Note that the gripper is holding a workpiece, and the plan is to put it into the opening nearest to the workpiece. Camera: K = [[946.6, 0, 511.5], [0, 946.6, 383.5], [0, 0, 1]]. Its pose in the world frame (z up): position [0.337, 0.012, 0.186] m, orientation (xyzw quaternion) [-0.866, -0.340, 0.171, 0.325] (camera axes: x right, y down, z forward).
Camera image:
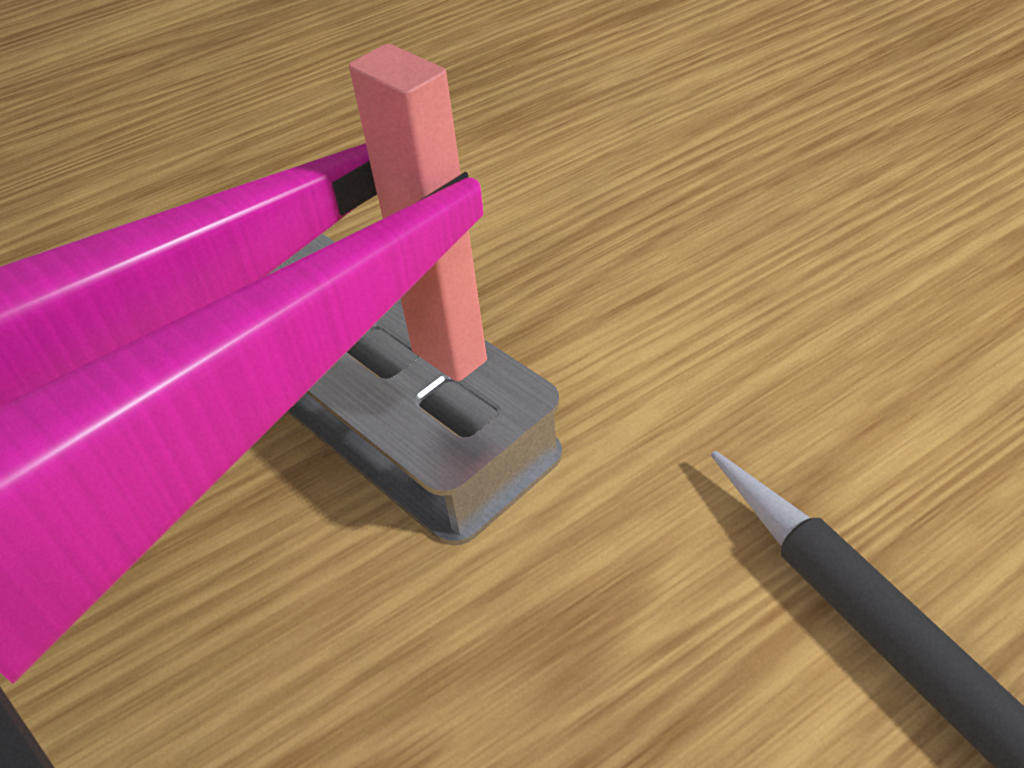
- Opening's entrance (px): (457, 405)
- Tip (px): (449, 354)
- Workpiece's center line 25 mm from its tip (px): (433, 267)
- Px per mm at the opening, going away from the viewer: 3.2
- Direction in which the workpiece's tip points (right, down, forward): [0.08, 0.68, 0.73]
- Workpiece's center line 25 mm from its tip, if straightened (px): (433, 268)
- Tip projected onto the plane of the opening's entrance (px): (457, 403)

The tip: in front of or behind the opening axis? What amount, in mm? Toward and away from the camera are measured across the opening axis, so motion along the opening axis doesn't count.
0.5 mm behind

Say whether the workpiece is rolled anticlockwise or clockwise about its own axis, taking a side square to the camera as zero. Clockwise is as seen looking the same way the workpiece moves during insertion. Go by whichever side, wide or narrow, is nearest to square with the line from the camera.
Anticlockwise

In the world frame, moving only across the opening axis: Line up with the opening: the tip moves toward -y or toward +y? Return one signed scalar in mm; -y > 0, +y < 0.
0.4

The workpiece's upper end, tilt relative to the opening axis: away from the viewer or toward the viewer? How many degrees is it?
0.1 degrees away

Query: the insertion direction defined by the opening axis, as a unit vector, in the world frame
[0.00, 0.00, -1.00]

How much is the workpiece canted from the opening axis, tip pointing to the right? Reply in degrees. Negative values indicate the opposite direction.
0.3

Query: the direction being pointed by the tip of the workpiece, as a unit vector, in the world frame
[0.01, 0.00, -1.00]

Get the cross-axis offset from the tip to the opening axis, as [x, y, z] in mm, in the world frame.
[0.3, -0.4, 0.0]
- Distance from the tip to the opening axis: 0.6 mm
